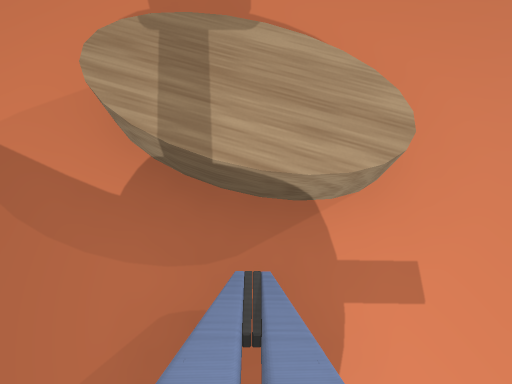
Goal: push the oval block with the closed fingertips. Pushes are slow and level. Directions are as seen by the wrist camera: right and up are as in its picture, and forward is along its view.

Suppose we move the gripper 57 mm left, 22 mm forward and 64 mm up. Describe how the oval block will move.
It slides, and turns clockwise by about 10° (seen from above).

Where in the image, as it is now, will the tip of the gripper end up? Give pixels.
[103, 93]

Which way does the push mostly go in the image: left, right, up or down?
up

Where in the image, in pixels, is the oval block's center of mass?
[243, 107]
